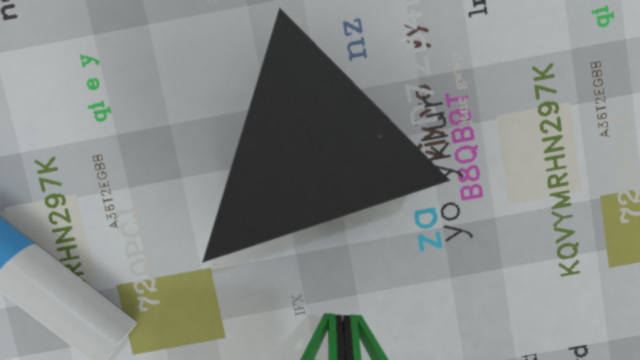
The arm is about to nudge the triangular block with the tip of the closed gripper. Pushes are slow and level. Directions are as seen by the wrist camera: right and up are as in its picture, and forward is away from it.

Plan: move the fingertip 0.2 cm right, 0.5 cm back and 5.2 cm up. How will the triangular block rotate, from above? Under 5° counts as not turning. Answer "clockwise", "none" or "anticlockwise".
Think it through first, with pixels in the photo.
The push goes from (342, 320) to (349, 127).
In the photo, it goes mostly up.
The center of mass is at (311, 149).
The push's line passes right of the center of mass.
Pushing up, right of the center of mass, turns it counterclockwise.
Answer: anticlockwise
